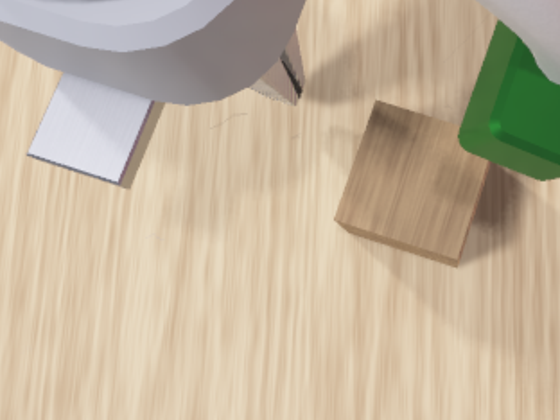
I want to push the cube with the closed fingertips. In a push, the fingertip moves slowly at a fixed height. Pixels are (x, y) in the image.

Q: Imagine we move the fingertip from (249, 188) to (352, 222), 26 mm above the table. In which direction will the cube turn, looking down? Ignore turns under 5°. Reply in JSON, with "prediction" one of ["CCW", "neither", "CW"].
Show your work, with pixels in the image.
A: In the image, it goes mostly right.
The center of mass is at (418, 187). Projected to the push's height, it's at (417, 183).
The push's line passes below the center of mass.
Pushing right, below the center of mass, turns it counterclockwise.
Answer: {"prediction": "CCW"}
